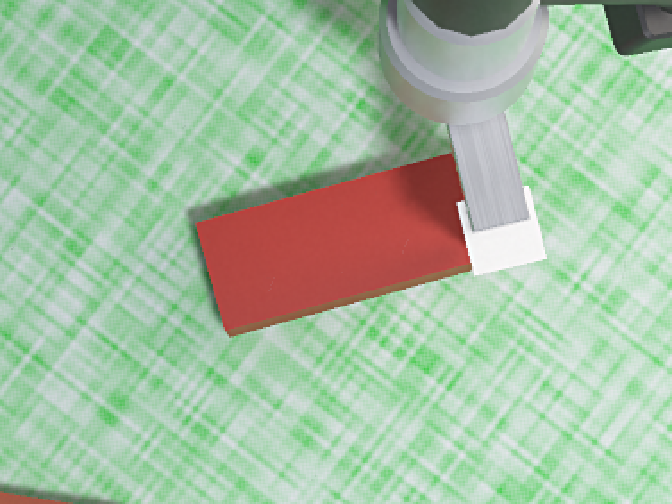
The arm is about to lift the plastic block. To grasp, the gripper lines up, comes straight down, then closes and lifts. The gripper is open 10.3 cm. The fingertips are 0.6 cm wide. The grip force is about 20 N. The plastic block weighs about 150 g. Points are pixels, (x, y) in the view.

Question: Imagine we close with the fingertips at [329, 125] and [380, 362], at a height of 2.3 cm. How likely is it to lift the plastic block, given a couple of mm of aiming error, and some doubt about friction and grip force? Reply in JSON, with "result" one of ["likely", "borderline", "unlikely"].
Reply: {"result": "likely"}
